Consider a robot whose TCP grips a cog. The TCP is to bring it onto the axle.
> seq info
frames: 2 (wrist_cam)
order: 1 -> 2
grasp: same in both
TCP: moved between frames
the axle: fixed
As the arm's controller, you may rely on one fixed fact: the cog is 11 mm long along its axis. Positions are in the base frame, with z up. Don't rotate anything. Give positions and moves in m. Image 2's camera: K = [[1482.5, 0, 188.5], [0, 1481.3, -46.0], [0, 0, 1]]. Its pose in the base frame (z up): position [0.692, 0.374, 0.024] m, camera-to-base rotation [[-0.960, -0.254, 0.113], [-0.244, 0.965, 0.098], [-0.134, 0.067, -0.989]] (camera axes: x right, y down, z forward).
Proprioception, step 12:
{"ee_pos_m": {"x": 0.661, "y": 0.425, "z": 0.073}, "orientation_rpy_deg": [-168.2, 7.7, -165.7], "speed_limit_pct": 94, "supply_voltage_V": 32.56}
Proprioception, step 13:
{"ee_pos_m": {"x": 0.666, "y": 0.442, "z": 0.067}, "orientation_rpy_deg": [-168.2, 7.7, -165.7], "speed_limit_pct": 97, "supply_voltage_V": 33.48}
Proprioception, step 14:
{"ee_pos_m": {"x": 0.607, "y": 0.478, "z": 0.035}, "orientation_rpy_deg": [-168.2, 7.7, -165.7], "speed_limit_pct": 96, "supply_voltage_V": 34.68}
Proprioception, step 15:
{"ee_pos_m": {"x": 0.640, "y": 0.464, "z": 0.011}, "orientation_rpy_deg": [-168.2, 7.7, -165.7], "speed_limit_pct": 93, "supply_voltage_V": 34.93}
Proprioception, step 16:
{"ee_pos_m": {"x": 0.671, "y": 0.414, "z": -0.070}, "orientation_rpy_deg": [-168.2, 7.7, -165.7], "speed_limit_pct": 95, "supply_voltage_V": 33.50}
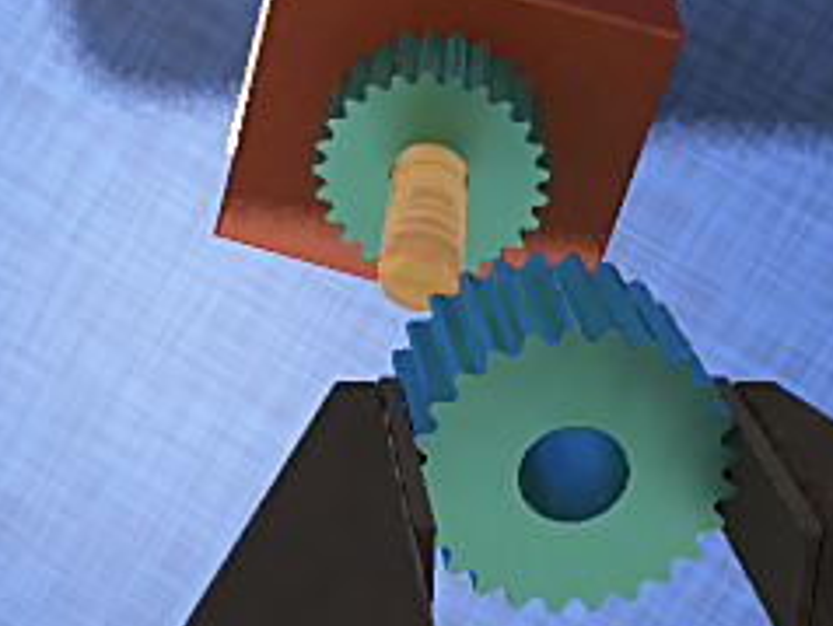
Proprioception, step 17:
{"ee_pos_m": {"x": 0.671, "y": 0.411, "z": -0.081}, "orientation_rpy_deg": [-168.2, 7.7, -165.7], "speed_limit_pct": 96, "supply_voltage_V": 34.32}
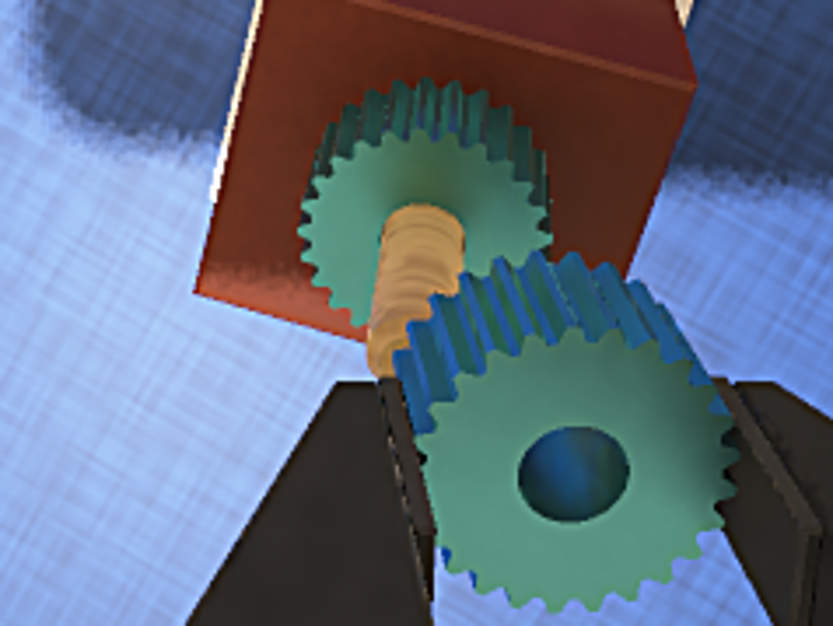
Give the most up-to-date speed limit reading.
96%

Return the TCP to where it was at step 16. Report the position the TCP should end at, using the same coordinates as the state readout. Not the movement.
{"x": 0.671, "y": 0.414, "z": -0.070}
